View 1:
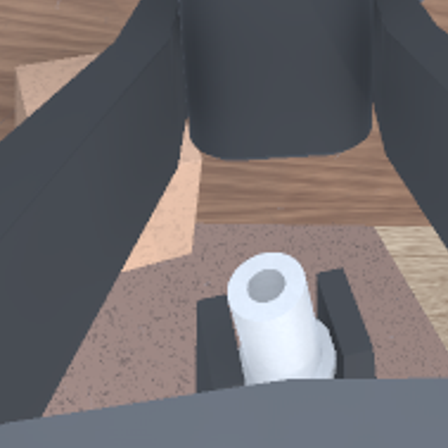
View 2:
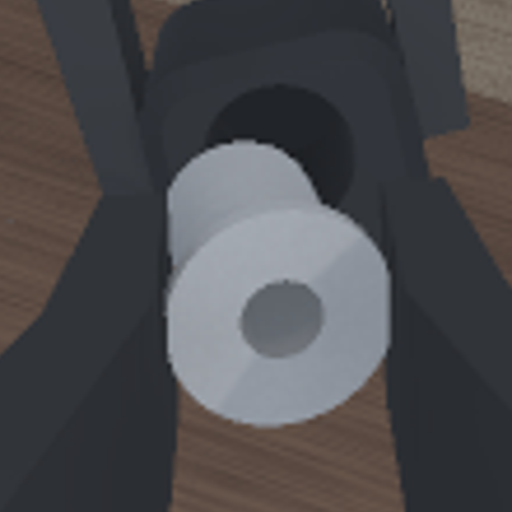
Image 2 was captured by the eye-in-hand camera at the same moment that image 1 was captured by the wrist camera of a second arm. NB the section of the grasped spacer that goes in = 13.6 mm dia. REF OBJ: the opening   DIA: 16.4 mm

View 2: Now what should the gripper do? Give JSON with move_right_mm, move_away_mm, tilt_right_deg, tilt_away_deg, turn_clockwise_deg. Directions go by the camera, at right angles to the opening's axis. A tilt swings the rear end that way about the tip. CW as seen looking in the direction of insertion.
{"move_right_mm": 4.0, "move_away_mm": 4.4, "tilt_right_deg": -9, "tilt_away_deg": -4, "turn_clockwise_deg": 0}
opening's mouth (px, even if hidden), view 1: [277, 121]
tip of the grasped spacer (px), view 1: [266, 285]
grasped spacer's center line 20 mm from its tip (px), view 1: [285, 358]
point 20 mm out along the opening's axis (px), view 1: [280, 217]
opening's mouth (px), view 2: [279, 158]
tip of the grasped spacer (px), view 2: [239, 213]
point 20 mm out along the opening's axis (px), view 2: [282, 222]
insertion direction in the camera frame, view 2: [-0.13, -0.20, 0.97]
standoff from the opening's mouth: 29.9 mm
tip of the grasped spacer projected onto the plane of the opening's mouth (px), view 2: [241, 119]
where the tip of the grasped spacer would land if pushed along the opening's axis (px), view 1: [259, 142]
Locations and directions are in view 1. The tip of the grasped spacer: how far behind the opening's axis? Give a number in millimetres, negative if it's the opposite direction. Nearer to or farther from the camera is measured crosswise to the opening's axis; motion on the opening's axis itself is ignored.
-5.1
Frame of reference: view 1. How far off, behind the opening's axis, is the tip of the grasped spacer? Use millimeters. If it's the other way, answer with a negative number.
-5.1
